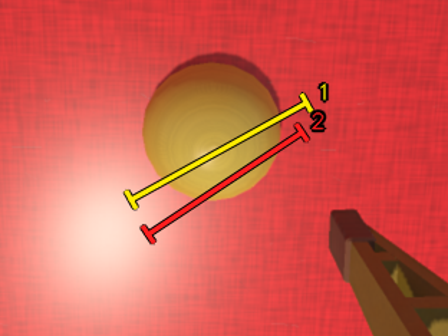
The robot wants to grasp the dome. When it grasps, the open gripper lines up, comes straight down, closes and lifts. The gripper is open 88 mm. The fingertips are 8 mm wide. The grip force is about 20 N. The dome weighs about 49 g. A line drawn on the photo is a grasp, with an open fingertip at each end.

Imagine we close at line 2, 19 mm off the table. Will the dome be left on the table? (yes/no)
yes
